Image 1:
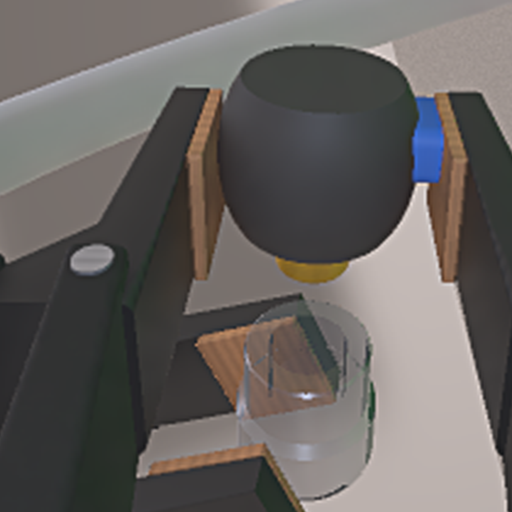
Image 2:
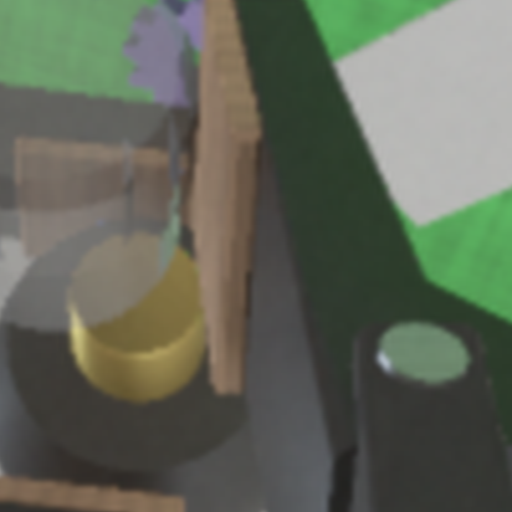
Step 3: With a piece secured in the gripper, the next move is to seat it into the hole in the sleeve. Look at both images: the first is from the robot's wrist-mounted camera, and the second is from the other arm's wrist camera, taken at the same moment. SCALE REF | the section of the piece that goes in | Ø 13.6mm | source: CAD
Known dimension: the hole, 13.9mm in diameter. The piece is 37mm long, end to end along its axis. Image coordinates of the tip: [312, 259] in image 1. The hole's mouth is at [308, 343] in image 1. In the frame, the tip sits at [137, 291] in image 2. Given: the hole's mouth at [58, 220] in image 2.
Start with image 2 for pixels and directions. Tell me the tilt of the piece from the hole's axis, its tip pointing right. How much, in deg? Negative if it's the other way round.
-1

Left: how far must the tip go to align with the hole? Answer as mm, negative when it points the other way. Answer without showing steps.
+7.2

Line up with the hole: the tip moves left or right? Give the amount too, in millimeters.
7.2 mm left

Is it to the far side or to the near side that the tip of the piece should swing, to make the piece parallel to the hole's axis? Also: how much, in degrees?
1 deg to the far side

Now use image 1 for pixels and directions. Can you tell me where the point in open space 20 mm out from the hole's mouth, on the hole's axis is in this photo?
[311, 250]

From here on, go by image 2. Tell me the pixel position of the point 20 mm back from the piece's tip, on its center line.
[141, 380]

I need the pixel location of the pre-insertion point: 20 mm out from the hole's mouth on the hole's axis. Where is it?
[67, 323]

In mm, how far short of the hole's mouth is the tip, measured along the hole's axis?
12.4 mm

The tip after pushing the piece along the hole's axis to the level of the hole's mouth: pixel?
[136, 225]

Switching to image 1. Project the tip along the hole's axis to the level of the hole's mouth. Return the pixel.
[310, 313]

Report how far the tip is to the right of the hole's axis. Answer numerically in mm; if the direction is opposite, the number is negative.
+0.2
